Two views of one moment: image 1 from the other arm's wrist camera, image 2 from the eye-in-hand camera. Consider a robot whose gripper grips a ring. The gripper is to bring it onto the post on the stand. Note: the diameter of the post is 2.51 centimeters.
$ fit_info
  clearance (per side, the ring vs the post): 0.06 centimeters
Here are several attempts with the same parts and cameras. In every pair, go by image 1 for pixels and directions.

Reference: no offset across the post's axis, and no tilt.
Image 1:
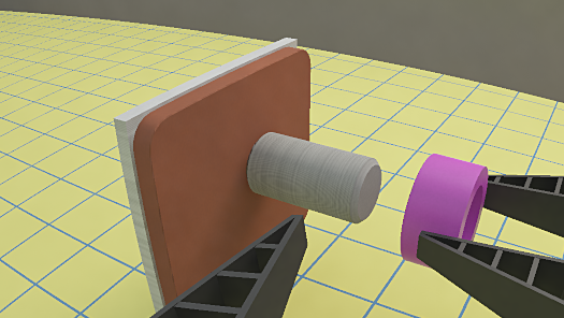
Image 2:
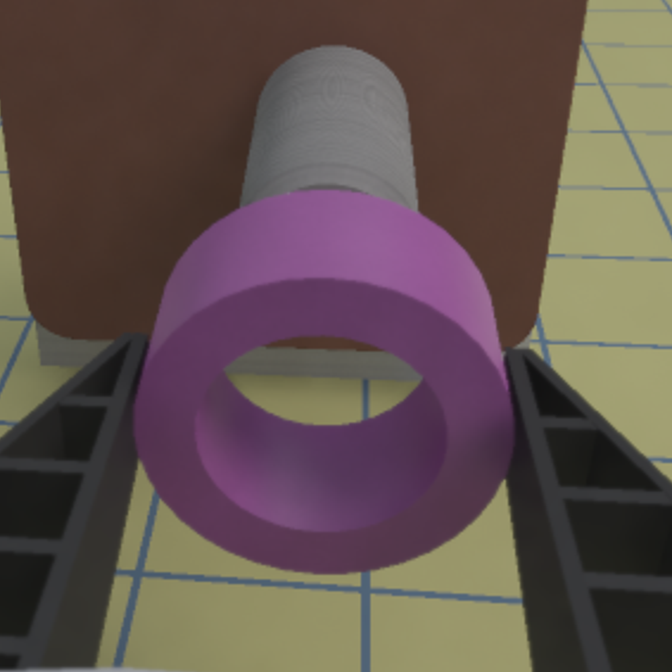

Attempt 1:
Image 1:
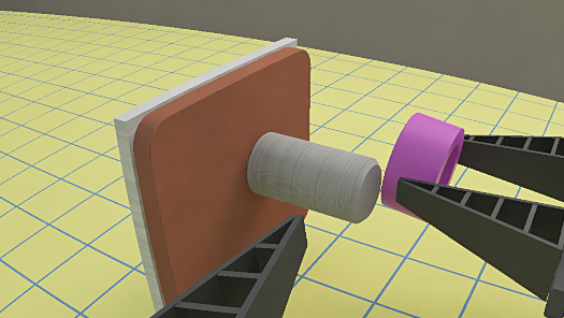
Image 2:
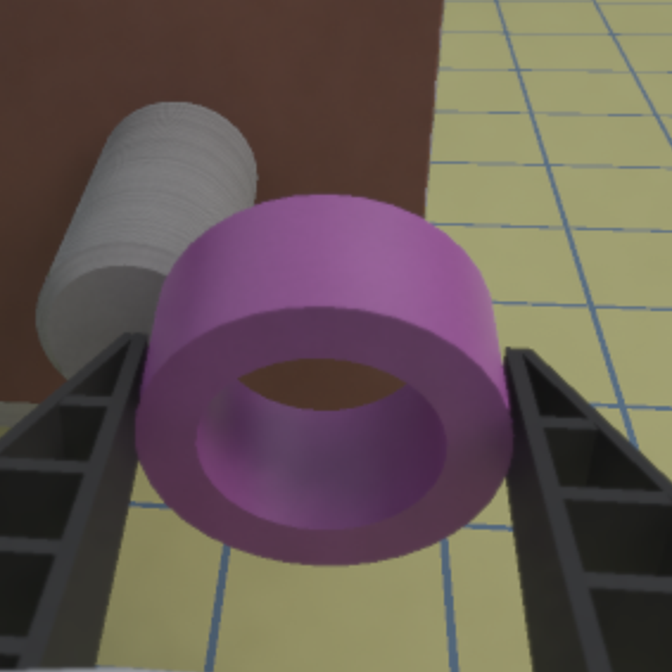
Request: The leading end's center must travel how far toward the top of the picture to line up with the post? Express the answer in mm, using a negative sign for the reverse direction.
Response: -15.4
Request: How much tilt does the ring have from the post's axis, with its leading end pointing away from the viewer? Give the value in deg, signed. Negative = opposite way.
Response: -4.4
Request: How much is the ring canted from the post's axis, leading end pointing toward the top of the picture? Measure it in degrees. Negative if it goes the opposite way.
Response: 5.9
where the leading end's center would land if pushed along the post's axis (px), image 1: (395, 157)

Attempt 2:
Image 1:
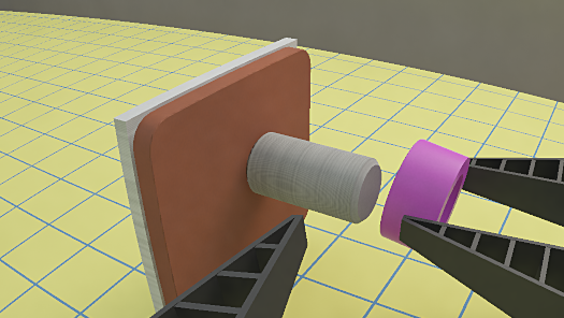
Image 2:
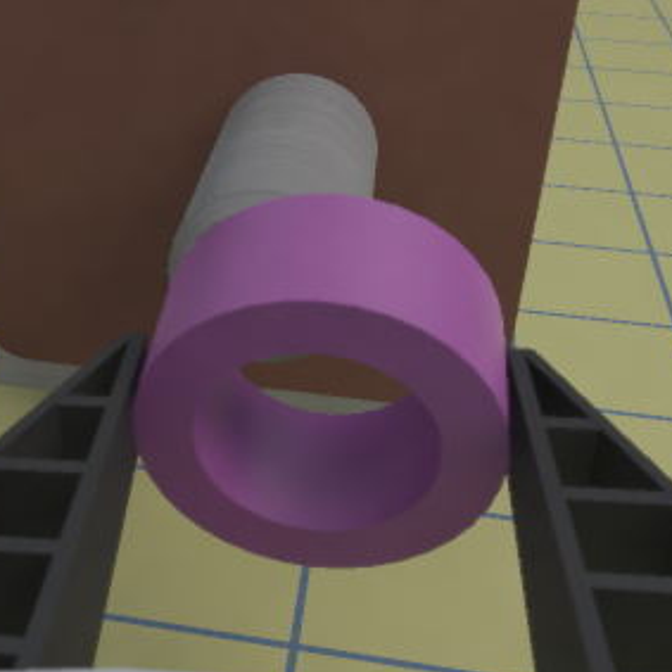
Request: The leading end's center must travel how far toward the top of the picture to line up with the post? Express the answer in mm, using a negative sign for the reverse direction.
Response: -5.0
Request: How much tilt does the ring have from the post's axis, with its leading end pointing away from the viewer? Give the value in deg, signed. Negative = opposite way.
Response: -4.9
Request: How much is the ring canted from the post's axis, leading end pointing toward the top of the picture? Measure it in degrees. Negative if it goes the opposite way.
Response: 6.9
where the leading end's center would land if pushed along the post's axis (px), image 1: (380, 181)

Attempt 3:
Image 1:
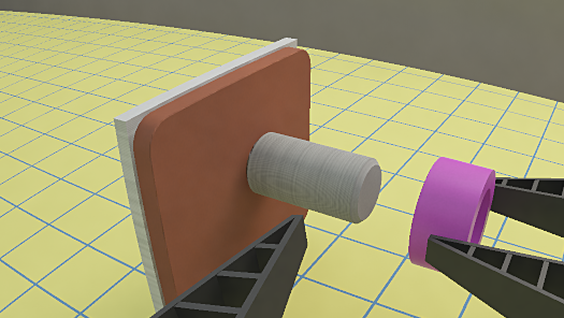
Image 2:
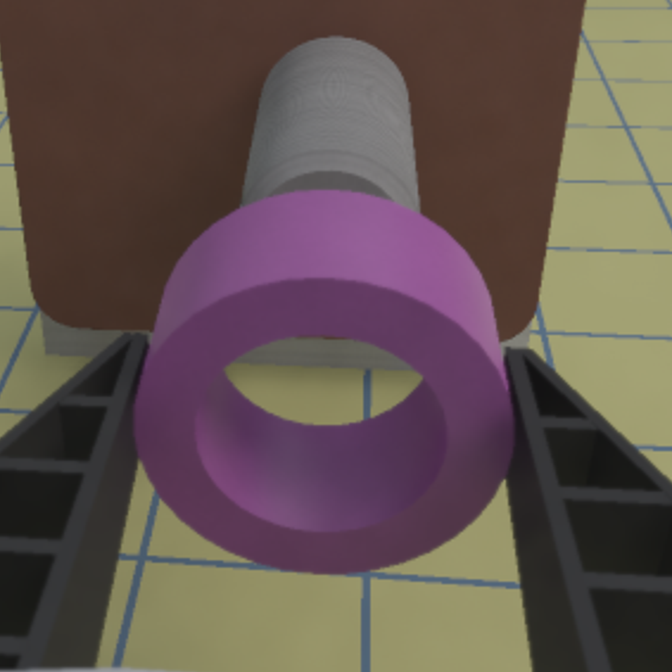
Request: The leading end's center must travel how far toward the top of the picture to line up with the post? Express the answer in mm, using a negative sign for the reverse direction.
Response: 0.4
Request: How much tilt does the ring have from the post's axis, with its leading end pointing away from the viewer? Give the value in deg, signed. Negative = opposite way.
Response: -0.2
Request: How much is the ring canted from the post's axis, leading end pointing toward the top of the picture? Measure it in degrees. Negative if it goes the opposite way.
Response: -0.1
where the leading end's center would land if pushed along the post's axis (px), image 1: (370, 193)
